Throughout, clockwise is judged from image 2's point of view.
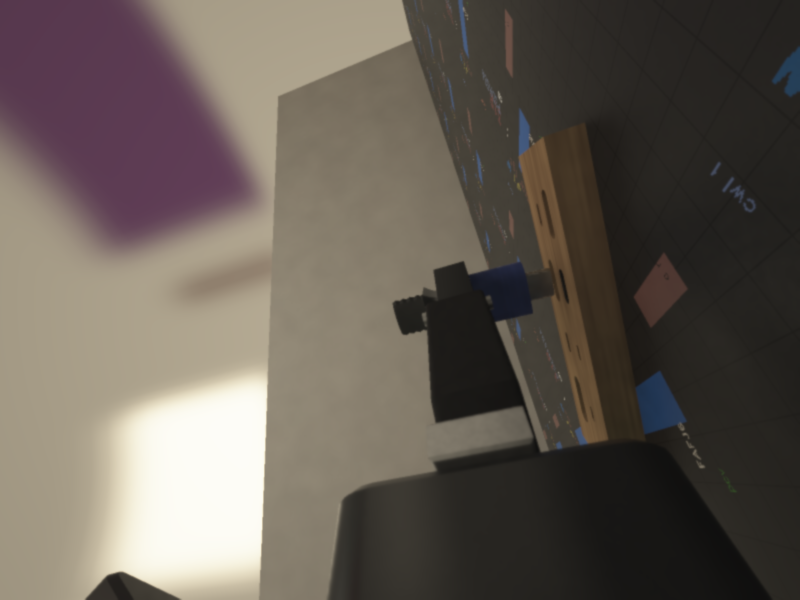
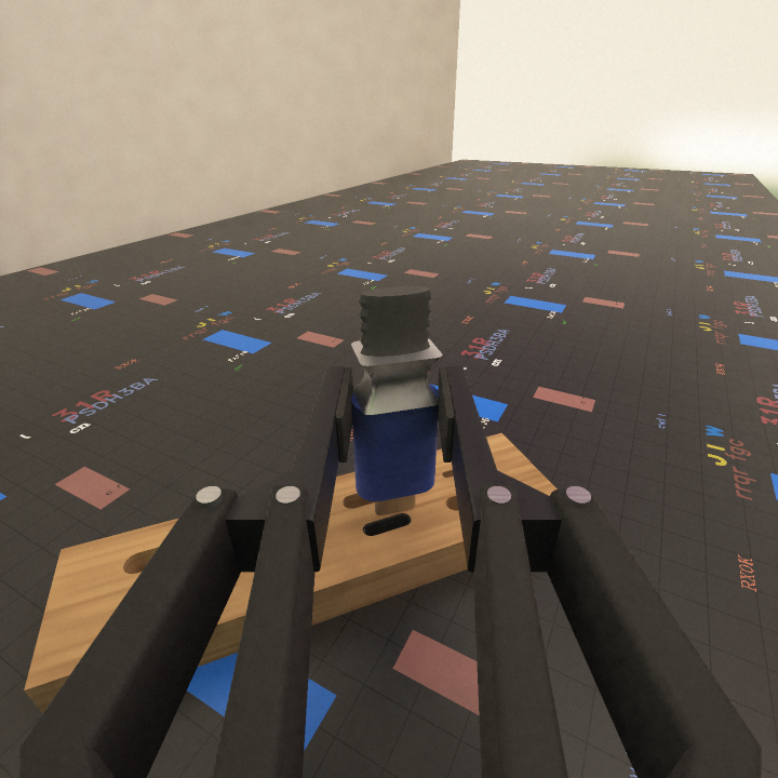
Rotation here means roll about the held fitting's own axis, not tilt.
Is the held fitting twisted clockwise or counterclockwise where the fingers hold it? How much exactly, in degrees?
Counterclockwise, 16°
